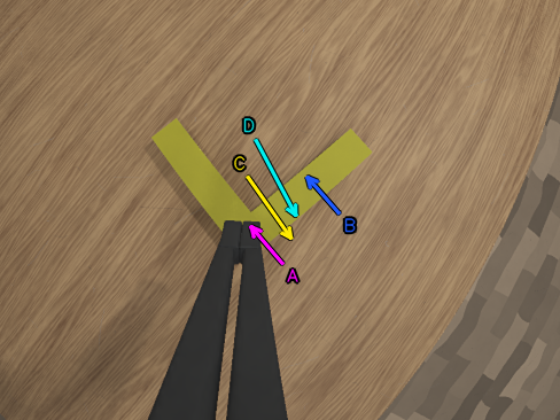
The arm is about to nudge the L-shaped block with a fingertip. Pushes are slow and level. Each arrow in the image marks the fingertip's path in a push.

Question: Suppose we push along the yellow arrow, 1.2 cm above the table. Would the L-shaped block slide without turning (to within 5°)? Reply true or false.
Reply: true
